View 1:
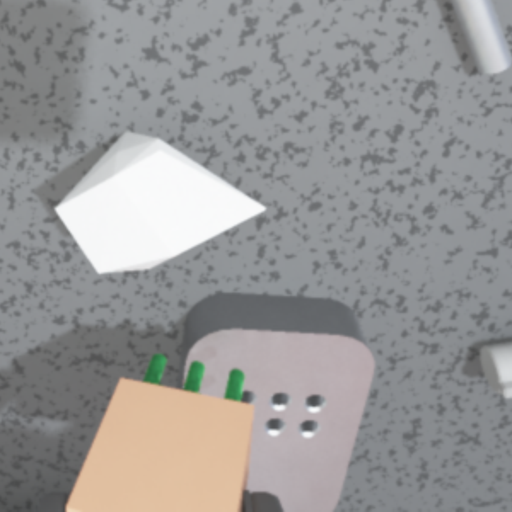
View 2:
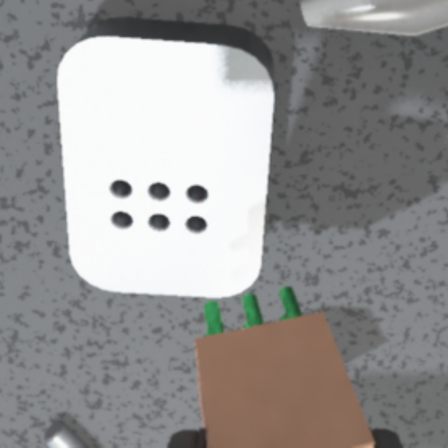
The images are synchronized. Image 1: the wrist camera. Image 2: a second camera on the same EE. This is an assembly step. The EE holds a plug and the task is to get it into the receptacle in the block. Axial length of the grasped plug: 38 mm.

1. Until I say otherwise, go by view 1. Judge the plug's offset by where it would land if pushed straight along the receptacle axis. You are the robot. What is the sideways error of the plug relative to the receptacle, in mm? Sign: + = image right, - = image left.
-16.3 mm
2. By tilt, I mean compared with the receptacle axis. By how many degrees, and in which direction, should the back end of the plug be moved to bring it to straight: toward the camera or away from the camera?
4°, away from the camera
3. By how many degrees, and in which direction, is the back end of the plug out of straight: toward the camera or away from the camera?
4°, toward the camera
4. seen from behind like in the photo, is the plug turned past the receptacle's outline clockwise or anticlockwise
anticlockwise
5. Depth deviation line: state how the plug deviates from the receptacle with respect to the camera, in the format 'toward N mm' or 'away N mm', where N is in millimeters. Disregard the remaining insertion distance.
toward 22.6 mm
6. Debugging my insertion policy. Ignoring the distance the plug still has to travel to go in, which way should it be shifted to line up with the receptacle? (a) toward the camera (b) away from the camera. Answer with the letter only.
b
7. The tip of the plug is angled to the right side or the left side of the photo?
It is angled to the right side.
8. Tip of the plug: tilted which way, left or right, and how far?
14° to the right
